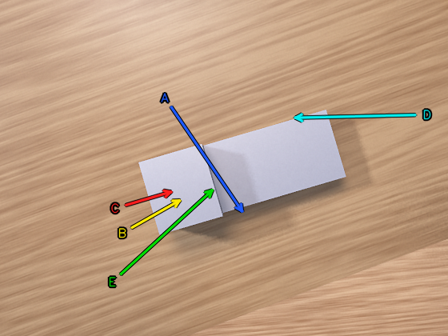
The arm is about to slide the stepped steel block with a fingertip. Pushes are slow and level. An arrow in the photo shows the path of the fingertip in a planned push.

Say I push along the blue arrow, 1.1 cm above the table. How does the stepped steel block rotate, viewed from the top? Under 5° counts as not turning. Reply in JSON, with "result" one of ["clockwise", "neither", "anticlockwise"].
{"result": "anticlockwise"}
